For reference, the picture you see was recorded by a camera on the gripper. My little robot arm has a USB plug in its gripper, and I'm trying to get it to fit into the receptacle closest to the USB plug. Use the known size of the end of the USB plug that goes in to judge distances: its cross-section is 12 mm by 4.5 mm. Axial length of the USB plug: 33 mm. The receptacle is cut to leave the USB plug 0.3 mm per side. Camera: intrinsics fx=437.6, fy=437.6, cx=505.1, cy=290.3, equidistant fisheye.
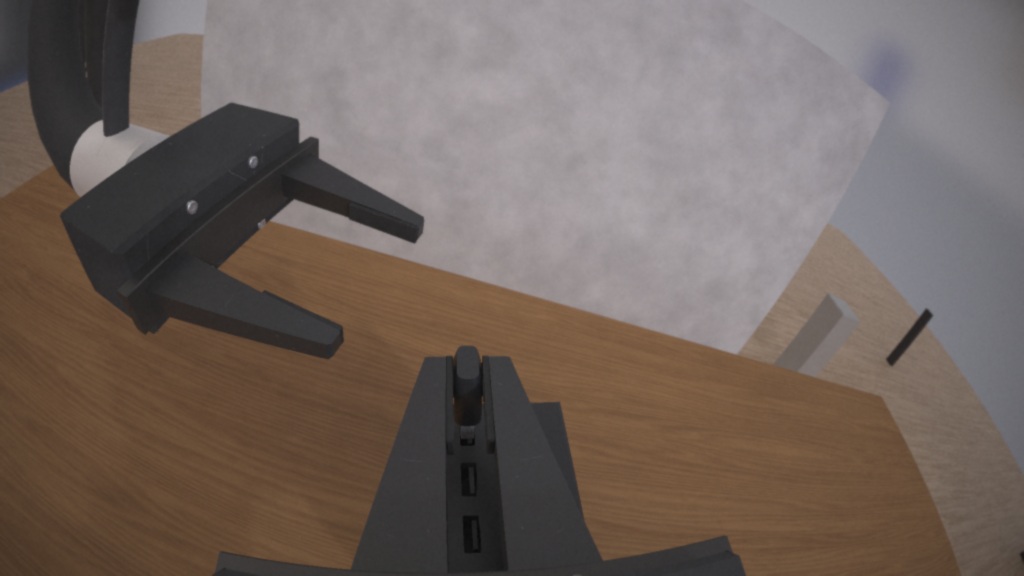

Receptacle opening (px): (467, 430)
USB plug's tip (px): (466, 424)
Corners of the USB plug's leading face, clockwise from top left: (460, 410), (472, 410), (474, 438), (460, 438)
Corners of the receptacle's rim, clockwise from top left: (459, 416), (473, 415), (475, 445), (460, 445)
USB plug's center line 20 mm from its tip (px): (467, 388)
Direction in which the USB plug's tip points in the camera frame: [-0.07, 0.78, 0.62]
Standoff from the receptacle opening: 2.4 mm
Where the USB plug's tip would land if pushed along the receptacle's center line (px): (466, 428)
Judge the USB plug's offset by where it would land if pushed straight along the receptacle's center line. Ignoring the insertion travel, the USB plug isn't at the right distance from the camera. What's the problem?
It's too far from the camera.
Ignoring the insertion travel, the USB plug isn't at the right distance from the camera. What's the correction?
Bring it closer to the camera.
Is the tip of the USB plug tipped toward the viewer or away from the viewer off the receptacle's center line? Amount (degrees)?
0 degrees
